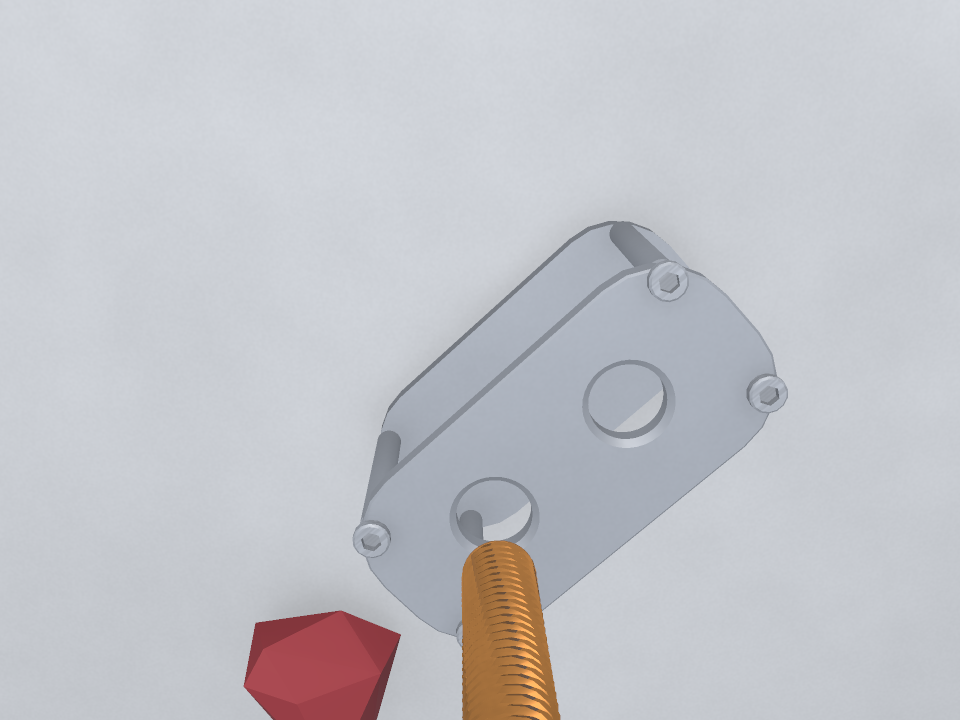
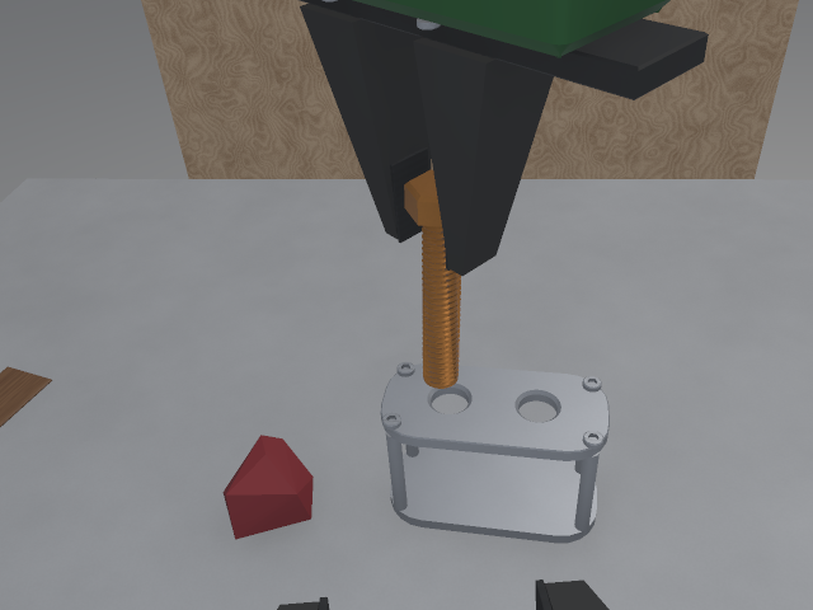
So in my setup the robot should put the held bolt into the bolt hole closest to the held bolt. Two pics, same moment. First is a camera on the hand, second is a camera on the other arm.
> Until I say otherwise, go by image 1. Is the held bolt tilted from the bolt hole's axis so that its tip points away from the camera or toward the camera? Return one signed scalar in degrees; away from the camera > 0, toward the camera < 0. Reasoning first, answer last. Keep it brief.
Tip at [498, 572]
30 mm back along its center line: [507, 677]
If it were straight, that would be at [508, 689]
The difference has a component of 11.2 px toward the camera
At about 6.6 px/mm, that's 11.2 / 6.6 = 1.7 mm
Its back end leans asin(1.7 / 30) = 3° that way, so its tip points away from the camera
=> +3
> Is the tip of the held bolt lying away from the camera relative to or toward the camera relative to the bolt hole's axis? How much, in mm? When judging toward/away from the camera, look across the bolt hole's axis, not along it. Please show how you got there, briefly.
Image 1: tip at [498, 572], bolt hole at [494, 518]
Image 2: tip at [440, 377], bolt hole at [449, 398]
Let g be the gap along the axis, d the offset away from image 1's camera, and s the offset to the right in image 1
s ≈ 0.0 mm
In image 1 it looks 8.6 mm out along the axis: 0.44 g + 0.9 d = 8.6
In image 2 it looks 6.8 mm out along the axis: 0.71 g - 0.47 d - 0.52 s = 6.8
Solving: g = 12.0 mm, d = 3.7 mm
=> away, 3.7 mm
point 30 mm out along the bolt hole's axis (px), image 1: [502, 614]
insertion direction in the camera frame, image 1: [-0.02, -0.31, 0.95]
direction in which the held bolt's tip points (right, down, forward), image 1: [-0.02, -0.25, 0.97]
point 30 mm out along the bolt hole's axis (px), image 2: [447, 330]
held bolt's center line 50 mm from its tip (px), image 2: [441, 247]
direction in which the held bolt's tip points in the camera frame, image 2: [0.02, 0.82, 0.58]
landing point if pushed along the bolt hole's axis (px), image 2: [441, 403]
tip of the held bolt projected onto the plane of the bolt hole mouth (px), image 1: [495, 537]
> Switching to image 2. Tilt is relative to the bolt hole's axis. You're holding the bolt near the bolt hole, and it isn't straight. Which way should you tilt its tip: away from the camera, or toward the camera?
away
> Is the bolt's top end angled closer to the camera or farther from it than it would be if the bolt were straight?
It's angled farther from the camera.
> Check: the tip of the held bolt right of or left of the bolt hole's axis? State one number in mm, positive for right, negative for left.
-2.7
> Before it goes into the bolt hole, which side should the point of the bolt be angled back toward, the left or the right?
It should be angled back toward the right.
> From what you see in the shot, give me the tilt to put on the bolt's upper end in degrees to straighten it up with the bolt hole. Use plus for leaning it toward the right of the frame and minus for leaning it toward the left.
-2°
